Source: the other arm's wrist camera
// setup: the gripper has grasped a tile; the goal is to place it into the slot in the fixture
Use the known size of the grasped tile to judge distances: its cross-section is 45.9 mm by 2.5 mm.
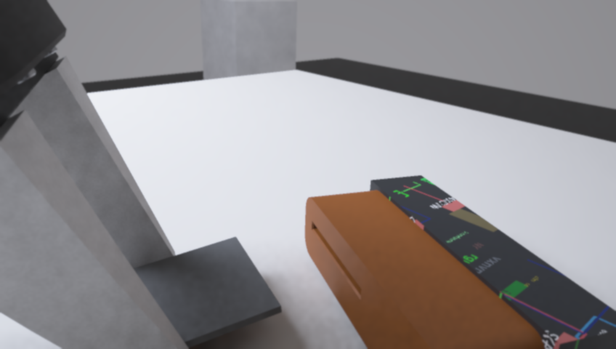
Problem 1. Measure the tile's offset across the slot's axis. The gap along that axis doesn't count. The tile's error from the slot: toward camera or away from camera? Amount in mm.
Away from camera, 4.8 mm.
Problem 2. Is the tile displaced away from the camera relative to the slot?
Yes
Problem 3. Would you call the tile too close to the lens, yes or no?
No
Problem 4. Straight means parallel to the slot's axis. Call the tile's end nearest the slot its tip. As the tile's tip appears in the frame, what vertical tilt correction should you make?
Tip tilted down
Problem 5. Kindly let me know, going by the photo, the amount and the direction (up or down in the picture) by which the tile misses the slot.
Down, 1.1 mm
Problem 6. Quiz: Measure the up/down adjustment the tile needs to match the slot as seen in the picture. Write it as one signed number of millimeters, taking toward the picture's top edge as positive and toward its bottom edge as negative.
+1.1 mm
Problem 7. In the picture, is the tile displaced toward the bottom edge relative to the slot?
Yes
